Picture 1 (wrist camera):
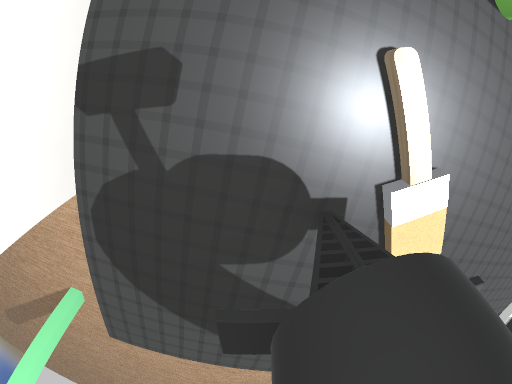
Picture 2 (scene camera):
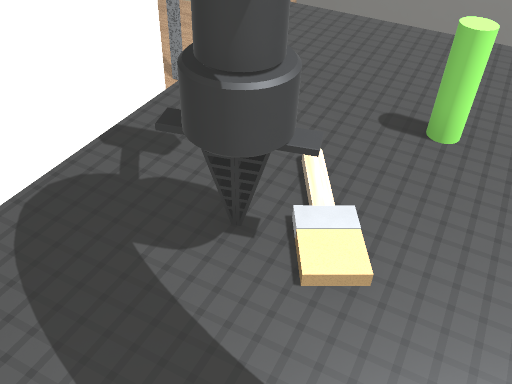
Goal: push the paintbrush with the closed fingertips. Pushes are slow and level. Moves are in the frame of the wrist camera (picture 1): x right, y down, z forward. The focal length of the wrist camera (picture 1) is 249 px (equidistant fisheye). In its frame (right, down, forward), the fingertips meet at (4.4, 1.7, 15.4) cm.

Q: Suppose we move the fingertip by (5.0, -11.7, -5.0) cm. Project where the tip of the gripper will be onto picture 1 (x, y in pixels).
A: (412, 25)

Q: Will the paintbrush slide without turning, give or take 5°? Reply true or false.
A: false

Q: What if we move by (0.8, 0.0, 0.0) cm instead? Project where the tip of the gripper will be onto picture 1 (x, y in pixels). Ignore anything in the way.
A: (336, 218)
